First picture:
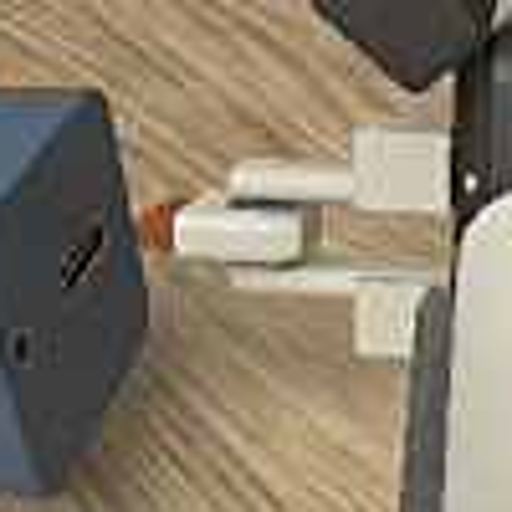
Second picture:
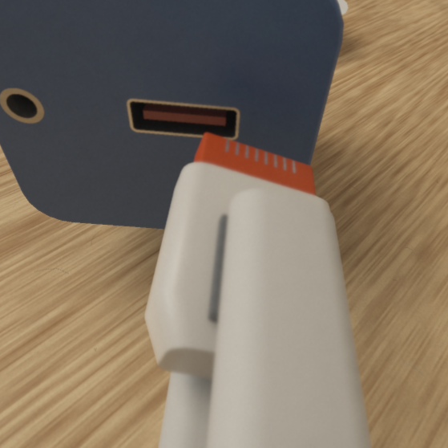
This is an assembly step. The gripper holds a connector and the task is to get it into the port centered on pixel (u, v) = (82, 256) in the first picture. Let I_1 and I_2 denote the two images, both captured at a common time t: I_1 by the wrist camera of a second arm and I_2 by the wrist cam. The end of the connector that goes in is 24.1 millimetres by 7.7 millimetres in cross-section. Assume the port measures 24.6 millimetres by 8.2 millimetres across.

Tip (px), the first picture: [154, 220]
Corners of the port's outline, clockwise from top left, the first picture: [97, 215], [104, 243], [67, 299], [60, 270]
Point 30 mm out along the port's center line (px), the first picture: [197, 261]
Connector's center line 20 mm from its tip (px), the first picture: [230, 225]
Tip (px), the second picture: [254, 161]
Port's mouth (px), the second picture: [184, 120]
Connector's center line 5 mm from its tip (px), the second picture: [253, 178]
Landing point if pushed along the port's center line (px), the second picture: [255, 125]
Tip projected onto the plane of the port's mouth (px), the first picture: [107, 219]
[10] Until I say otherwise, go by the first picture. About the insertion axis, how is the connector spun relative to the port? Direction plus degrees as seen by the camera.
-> CW 17°
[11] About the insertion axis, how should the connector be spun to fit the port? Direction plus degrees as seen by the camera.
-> CCW 17°
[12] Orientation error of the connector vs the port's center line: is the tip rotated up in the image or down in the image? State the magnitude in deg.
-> 1 degree up
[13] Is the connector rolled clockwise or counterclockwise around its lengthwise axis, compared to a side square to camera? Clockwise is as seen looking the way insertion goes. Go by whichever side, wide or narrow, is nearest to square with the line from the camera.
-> Counterclockwise
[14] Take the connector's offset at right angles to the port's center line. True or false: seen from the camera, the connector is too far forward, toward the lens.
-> False
